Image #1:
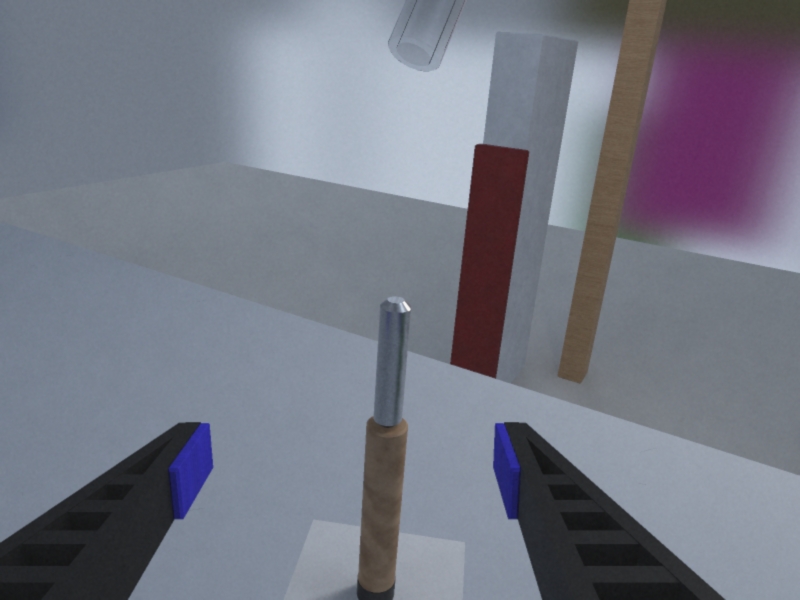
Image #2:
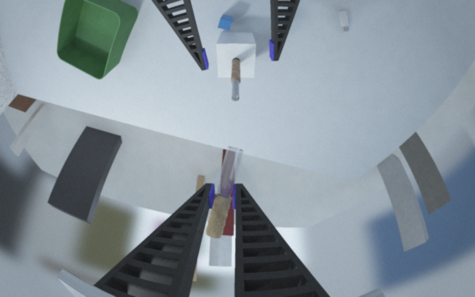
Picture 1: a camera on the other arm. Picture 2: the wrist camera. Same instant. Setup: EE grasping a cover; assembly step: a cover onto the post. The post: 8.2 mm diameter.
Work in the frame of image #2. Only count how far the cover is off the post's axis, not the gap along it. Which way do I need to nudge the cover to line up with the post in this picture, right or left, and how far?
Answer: Left, 0.7 mm
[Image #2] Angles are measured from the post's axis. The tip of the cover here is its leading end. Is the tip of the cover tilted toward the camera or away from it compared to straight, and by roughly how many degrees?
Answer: Toward the camera, 32°
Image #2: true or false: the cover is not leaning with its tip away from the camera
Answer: true
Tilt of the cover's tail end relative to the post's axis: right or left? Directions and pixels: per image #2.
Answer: left
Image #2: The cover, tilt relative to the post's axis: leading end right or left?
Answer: right
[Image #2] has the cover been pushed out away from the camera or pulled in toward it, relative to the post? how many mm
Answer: pushed out away from the camera, 6.8 mm
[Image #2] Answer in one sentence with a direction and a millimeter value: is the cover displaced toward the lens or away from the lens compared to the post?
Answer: It is displaced 6.8 mm away from the lens.
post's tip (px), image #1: (396, 299)
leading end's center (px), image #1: (413, 54)
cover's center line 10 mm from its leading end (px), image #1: (429, 17)
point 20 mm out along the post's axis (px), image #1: (401, 225)
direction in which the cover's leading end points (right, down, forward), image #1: [-0.36, 0.92, -0.14]
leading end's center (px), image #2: (235, 148)
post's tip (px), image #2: (235, 99)
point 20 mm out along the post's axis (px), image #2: (235, 111)
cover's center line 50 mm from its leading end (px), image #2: (220, 208)
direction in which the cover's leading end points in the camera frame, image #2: [0.25, -0.96, 0.12]
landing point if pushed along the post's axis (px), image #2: (236, 104)
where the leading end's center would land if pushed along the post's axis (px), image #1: (397, 290)
